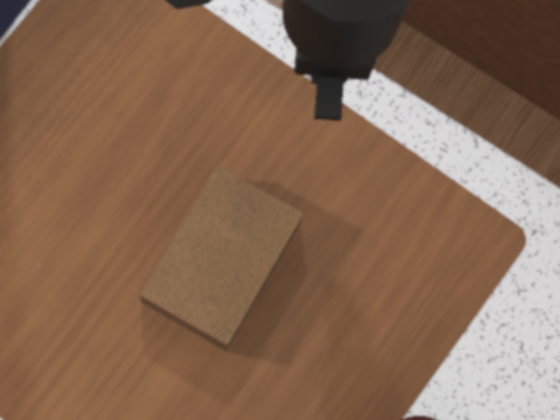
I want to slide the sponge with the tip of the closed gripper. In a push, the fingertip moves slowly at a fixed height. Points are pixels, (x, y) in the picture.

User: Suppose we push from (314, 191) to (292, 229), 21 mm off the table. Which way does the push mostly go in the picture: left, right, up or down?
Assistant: down

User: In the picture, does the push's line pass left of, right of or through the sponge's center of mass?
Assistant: Right of it

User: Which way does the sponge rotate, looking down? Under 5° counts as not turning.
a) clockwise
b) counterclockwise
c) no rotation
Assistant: a
